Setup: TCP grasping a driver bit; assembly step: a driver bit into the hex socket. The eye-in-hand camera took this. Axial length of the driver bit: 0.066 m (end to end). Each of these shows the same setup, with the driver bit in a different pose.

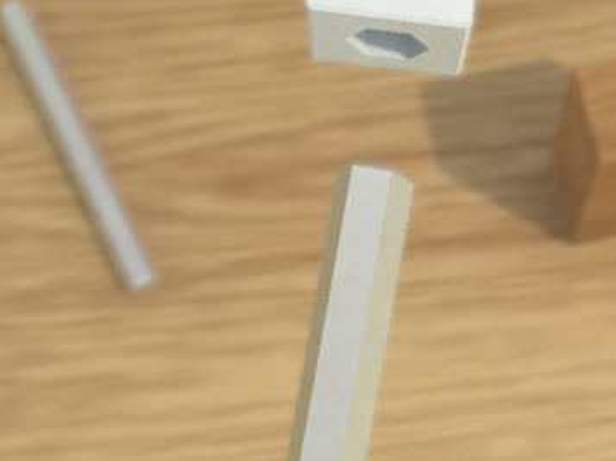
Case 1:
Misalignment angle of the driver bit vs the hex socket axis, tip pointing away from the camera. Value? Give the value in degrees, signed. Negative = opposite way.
+0.1
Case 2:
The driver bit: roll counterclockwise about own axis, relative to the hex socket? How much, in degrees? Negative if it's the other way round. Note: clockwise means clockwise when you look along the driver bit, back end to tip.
+7.4
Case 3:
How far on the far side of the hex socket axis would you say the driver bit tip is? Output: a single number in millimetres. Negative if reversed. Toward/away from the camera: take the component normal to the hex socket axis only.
0.0
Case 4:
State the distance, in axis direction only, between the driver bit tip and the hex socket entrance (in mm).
12.1

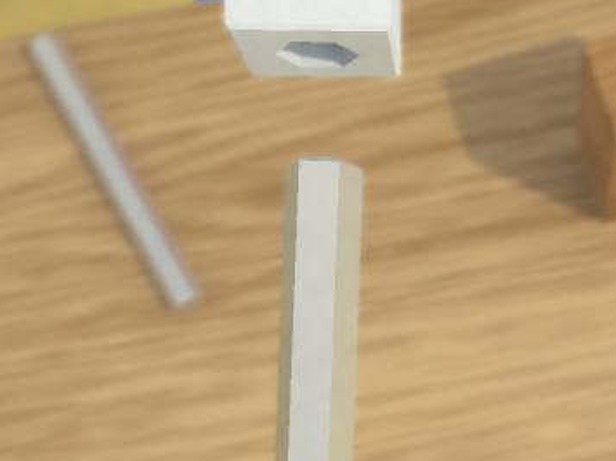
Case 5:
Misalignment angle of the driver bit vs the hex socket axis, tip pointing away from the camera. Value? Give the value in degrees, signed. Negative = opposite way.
-1.0
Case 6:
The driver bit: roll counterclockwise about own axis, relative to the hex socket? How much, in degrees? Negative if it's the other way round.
+1.9
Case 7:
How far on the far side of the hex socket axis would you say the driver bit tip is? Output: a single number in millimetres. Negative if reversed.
-1.9
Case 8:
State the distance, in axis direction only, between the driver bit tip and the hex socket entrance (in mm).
10.7

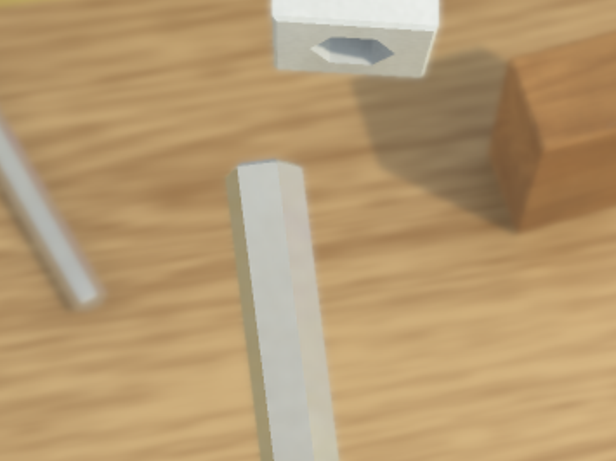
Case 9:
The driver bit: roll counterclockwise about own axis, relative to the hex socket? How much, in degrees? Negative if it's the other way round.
+10.0
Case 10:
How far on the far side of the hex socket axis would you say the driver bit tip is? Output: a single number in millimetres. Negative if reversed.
-0.2
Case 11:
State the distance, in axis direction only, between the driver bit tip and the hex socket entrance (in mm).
11.2

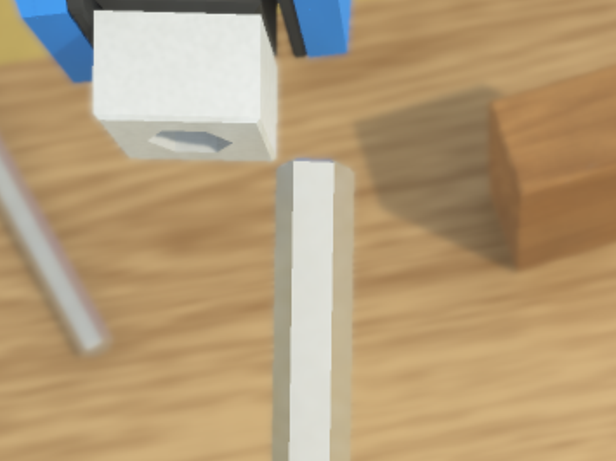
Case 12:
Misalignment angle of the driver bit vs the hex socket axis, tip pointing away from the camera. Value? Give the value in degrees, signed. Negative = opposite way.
-0.4
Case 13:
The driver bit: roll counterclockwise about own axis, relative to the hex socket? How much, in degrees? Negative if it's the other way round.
-2.1
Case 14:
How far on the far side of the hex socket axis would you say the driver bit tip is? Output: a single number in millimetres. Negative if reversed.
-4.6
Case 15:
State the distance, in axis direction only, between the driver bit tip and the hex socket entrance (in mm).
2.9

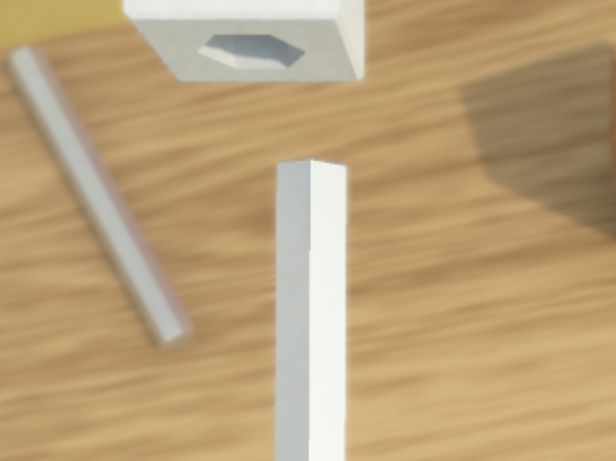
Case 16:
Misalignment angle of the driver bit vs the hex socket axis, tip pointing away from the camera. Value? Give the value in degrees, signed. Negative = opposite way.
-0.7
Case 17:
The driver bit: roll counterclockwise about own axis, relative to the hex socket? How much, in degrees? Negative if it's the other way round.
+23.0
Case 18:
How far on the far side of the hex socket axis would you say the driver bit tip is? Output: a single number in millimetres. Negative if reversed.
+25.6
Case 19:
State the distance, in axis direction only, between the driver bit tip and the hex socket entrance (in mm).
1.2

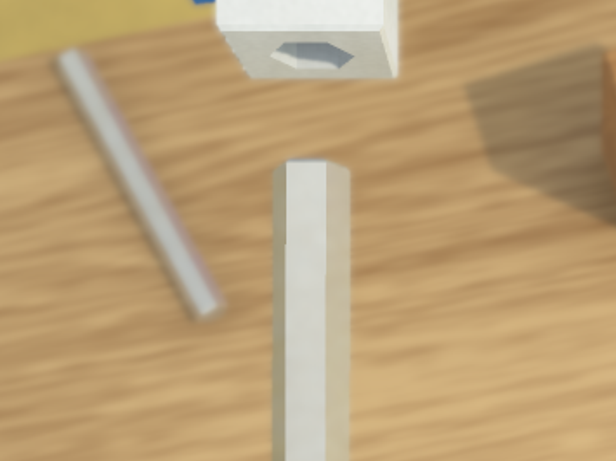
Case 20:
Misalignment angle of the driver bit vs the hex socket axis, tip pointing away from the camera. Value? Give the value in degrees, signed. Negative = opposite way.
0.0
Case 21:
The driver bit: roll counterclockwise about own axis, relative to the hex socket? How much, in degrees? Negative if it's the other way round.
0.0
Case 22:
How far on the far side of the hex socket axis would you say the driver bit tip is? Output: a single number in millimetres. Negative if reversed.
0.0
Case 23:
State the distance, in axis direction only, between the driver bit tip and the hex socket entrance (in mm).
10.2

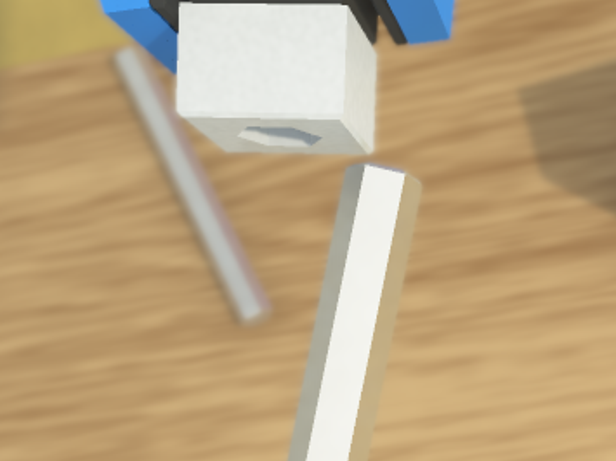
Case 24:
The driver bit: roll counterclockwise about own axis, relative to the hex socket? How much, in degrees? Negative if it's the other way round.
-11.8
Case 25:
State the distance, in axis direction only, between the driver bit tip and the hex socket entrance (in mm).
2.5

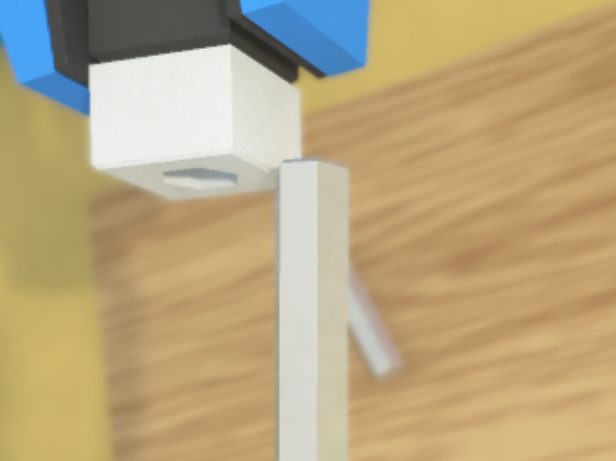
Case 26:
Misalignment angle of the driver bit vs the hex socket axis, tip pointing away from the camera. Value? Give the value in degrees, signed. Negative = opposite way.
-0.5
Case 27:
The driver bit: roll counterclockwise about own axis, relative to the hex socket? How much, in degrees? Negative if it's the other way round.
-5.0
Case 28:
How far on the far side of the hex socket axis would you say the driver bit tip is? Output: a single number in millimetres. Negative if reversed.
-6.1
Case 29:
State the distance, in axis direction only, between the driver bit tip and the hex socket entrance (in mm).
0.2
